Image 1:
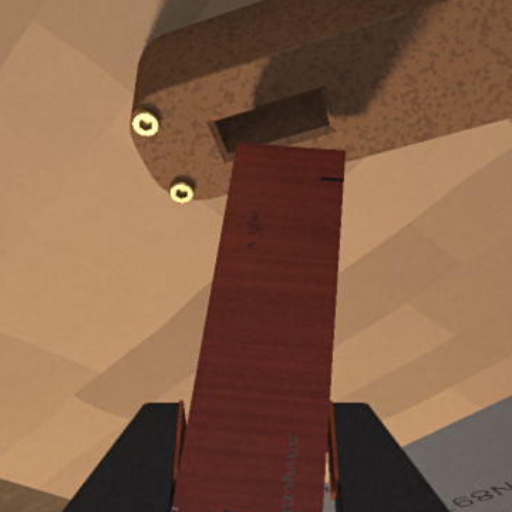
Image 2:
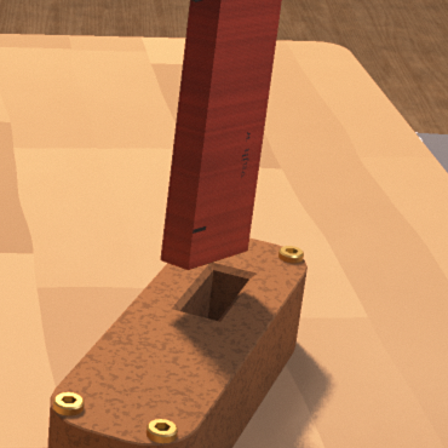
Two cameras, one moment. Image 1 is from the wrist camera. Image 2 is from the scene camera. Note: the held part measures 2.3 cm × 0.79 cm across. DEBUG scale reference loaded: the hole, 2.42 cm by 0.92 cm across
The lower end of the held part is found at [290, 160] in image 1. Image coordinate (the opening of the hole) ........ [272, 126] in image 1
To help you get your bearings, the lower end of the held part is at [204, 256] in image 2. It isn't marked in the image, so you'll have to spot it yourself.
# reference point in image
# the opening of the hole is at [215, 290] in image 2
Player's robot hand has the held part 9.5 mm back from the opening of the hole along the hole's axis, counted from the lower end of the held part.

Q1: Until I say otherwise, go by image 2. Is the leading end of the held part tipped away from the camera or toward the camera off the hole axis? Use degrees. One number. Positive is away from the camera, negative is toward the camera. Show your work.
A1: Leading end at [204, 256]
50 mm back along its center line: [232, 37]
If it were straight, that would be at [228, 45]
The difference has a component of 11.0 px away from the camera
At about 1.5 px/mm, that's 11.0 / 1.5 = 7.3 mm
Its back end leans asin(7.3 / 50) = 8° that way, so its leading end points toward the camera
Final answer: -8
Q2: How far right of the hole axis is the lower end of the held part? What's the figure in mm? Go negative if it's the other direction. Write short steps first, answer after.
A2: Leading end at [204, 256], hole at [215, 290]
Gap along the axis ≈ 9.5 mm
Pushed straight in, it lands at [200, 293]
Its miss has a component of 14.5 px left
Scale that way ≈ 4.34 px/mm
Offset = 14.5 / 4.34 = 3.3 mm
Final answer: -3.3
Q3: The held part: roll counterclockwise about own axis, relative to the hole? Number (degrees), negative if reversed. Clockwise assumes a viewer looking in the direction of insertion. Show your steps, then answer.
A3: Across its leading end, its midline runs from [190, 251] to [218, 261]
Matched to the hole, that would run from [188, 252] to [221, 260]
So it's rolled about 18° clockwise
Final answer: -18
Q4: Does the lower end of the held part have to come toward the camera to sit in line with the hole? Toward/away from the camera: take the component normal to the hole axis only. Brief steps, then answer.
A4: Image 2: leading end at [204, 256], hole at [215, 290]
Image 1: leading end at [290, 160], hole at [272, 126]
Let g be the gap along the axis, d the offset away from image 2's camera, and s the offset to the right in image 2
s ≈ -3.3 mm
In image 2 it looks 7.4 mm out along the axis: 0.88 g + 0.47 d = 7.4
In image 1 it looks 3.5 mm across the axis (right is positive): -0.86 d - 0.51 s = 3.5
Solving: g = 9.5 mm, d = -2.1 mm
Final answer: No
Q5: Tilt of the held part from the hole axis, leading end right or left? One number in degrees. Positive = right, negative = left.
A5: -1
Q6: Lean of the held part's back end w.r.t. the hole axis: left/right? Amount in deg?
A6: Right, 1 deg
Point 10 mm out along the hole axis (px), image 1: [274, 155]
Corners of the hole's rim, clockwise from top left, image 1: [213, 124], [321, 92], [330, 128], [227, 157]
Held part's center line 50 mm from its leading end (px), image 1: [267, 354]
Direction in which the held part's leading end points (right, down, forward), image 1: [0.11, -0.86, 0.50]
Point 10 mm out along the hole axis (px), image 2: [219, 252]
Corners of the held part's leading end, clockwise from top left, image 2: [160, 261], [220, 242], [247, 251], [188, 271]
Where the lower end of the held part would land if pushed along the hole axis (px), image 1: [288, 132]
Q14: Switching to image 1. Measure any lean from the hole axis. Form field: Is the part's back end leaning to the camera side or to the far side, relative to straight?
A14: The back end leans 4° to the far side.
